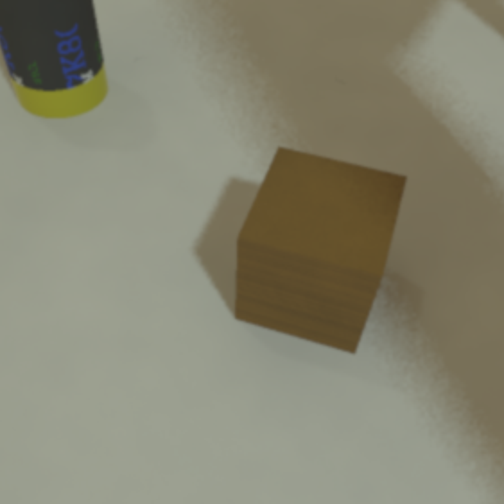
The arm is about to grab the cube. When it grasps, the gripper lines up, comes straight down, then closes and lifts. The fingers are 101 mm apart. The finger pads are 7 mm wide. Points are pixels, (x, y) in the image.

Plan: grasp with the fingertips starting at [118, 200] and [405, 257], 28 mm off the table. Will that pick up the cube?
Yes
